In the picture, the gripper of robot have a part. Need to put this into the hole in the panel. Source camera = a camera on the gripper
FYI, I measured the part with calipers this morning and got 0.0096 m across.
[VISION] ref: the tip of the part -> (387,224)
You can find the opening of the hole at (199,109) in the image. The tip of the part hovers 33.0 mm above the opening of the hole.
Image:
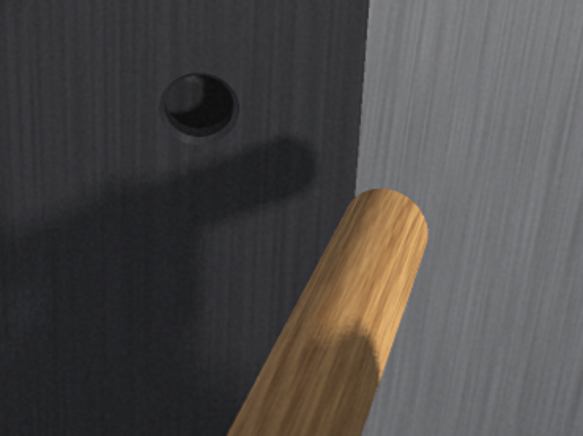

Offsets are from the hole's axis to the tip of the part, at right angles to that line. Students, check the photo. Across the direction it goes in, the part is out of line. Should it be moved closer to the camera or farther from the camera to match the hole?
Farther
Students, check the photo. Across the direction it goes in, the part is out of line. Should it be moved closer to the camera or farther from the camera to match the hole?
Farther
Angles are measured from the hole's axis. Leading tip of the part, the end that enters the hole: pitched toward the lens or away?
Away
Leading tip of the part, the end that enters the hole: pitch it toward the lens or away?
Toward the lens
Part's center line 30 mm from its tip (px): (322,375)
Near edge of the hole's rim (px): (194,78)
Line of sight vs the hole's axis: 30°
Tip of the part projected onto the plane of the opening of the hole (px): (352,84)
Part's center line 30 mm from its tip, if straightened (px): (440,434)
